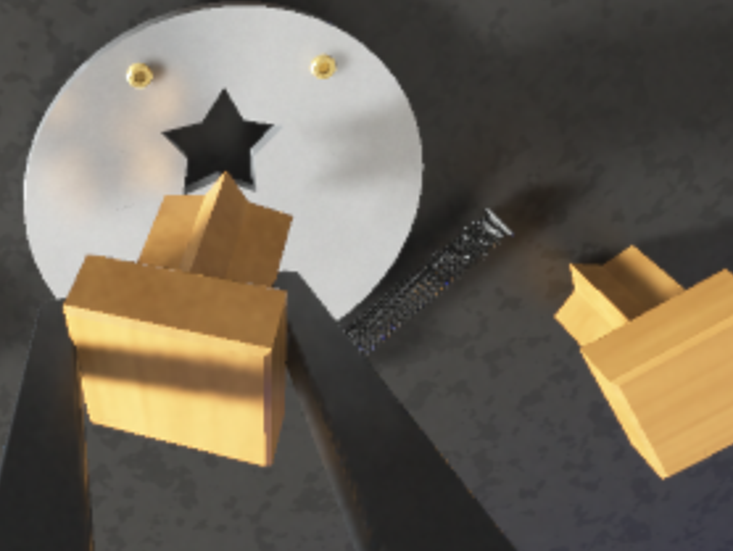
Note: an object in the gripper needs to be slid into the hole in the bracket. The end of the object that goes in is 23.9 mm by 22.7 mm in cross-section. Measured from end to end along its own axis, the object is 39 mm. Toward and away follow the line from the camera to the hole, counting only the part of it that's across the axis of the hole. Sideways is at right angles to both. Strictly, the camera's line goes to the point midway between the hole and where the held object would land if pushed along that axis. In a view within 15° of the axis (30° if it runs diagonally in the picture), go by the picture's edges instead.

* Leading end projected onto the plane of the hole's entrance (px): [211, 172]
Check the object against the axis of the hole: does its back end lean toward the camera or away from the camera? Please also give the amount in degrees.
7° away
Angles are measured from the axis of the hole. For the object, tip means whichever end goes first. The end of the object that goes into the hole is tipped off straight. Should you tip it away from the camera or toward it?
away
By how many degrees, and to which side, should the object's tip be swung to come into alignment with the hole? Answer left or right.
30 degrees, left
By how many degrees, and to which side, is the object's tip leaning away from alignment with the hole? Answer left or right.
30 degrees, right
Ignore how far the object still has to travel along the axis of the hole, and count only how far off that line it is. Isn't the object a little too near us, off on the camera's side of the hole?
No
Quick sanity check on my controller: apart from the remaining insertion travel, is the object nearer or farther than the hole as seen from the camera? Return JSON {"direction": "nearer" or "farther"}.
{"direction": "farther"}
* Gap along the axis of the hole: 17.6 mm
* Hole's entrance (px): [221, 147]
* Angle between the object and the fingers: 29°
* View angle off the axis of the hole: 28°
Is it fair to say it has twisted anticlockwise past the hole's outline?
Yes
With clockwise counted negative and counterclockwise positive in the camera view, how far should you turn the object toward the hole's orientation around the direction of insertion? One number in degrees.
-4°
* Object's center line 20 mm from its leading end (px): [201, 298]
